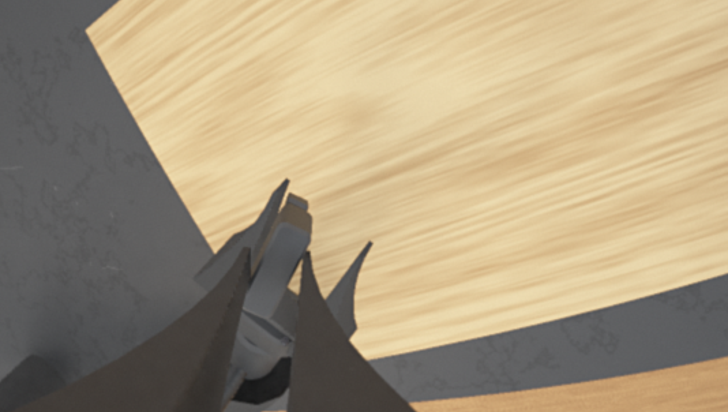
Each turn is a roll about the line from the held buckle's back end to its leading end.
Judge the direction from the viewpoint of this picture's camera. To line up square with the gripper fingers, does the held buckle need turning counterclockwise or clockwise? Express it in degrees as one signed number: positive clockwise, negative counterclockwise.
-24
